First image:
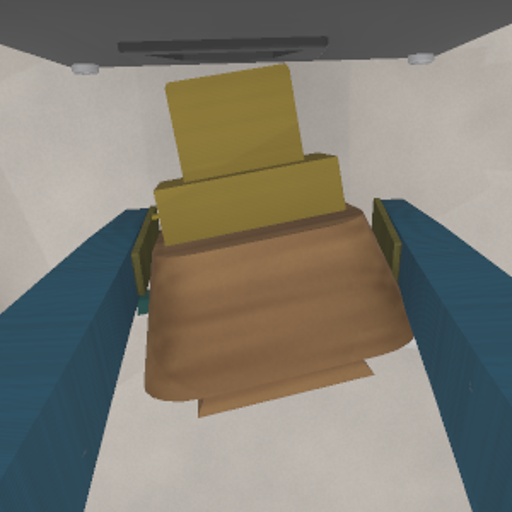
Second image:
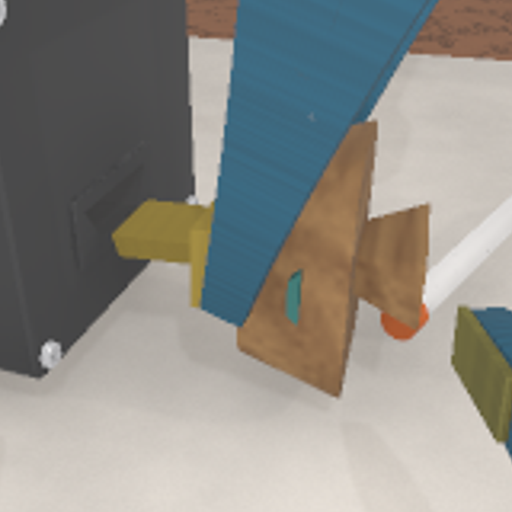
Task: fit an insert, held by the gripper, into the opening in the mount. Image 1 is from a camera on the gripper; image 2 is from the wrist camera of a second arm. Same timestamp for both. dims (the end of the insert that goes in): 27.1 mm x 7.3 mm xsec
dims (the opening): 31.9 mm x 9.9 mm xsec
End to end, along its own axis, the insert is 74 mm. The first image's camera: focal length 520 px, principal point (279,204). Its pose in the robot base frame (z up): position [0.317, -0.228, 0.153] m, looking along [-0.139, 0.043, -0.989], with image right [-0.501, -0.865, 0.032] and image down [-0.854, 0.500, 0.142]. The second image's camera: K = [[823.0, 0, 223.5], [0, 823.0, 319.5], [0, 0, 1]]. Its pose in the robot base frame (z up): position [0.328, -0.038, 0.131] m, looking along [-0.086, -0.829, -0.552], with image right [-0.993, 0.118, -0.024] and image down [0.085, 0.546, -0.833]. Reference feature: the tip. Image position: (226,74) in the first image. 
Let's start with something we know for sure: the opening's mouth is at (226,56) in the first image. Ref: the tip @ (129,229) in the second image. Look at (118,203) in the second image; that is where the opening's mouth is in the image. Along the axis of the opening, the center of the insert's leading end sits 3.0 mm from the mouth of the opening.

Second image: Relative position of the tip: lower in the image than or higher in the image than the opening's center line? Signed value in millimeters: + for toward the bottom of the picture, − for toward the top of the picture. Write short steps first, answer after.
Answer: Tip at (129,229), opening at (118,203)
Gap along the axis ≈ 3.0 mm
Pushed straight in, it lands at (119,228)
Its miss has a component of 24.0 px toward the bottom of the picture
Scale that way ≈ 3.95 px/mm
Offset = 24.0 / 3.95 = 6.1 mm
Answer: 6.1
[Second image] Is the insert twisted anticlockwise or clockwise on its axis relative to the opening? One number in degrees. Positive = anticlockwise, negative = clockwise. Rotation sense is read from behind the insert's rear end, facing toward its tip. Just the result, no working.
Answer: -7
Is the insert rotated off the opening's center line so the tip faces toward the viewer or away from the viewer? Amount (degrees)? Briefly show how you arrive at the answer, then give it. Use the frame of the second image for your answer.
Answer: If it were straight, the insert would be seen about 64° from end-on
It's seen about 72° from end-on
Its rear end leans 72 - 64 = 8° away from the viewer, so its tip points toward the viewer
Answer: 8° toward
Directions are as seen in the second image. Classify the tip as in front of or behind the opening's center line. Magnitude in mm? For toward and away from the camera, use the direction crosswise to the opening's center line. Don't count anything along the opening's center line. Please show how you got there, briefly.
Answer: The second image: tip at (129,229), opening at (118,203)
The first image: tip at (226,74), opening at (226,56)
Let g be the gap along the axis, d the offset away from the second image's camera, and s the offset downward in the second image
s ≈ 6.1 mm
In the second image it looks 3.8 mm out along the axis: 0.89 g + 0.45 d - 0.01 s = 3.8
In the first image it looks -0.3 mm across the axis (right is positive): 0.9 d - 0.43 s = -0.3
Solving: g = 3.0 mm, d = 2.6 mm
Answer: 2.6 mm behind
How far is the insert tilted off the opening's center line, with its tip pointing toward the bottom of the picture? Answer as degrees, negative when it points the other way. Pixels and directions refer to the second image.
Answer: 3
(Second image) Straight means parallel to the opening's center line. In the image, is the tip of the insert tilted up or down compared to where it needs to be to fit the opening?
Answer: down
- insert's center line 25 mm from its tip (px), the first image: (246,185)
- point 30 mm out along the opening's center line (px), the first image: (233,199)
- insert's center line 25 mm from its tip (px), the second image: (225,240)
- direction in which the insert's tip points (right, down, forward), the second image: [-0.97, -0.13, 0.19]
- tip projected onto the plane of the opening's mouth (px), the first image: (225,60)
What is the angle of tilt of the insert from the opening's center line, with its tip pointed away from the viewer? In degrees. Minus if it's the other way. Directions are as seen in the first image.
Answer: -1
